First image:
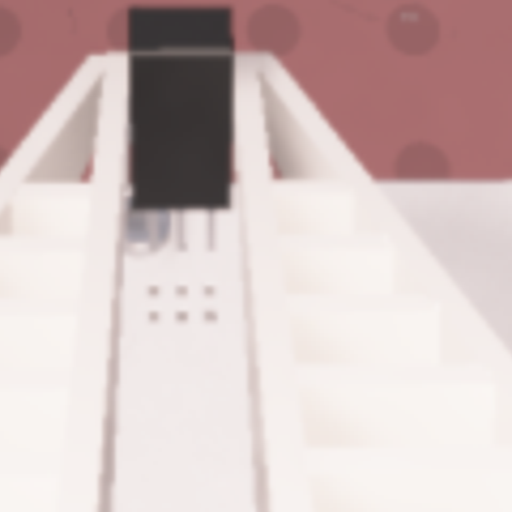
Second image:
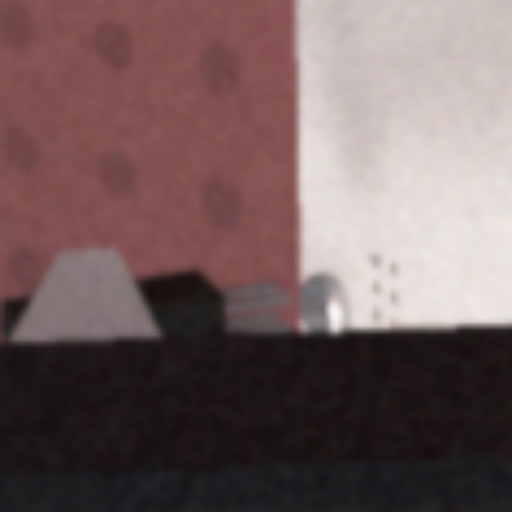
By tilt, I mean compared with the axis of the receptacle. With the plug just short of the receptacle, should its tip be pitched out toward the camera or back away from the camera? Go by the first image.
Back away from the camera
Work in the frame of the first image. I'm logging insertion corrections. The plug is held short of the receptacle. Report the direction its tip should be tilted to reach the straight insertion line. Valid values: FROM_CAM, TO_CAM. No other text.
FROM_CAM
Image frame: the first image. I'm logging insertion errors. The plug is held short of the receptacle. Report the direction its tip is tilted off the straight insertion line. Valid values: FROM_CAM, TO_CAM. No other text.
TO_CAM
